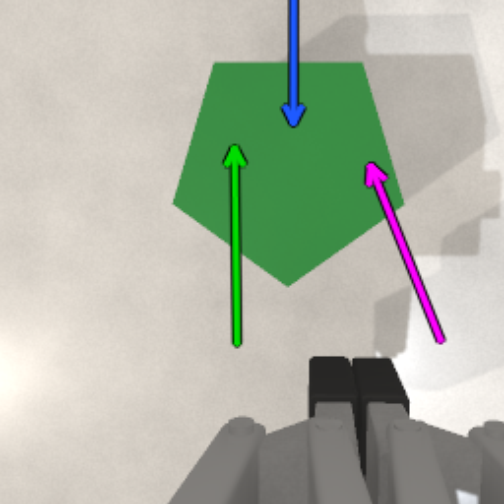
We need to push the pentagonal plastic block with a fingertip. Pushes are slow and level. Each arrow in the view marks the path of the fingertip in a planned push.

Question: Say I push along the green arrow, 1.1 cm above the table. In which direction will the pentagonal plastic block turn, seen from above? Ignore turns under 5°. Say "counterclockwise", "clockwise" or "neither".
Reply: clockwise
